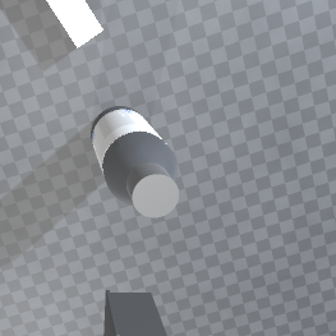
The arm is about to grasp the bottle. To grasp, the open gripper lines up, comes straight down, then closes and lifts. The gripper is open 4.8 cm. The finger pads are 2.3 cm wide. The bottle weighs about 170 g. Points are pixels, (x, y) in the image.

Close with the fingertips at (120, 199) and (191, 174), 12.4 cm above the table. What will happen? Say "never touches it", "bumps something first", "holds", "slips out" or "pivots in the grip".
holds
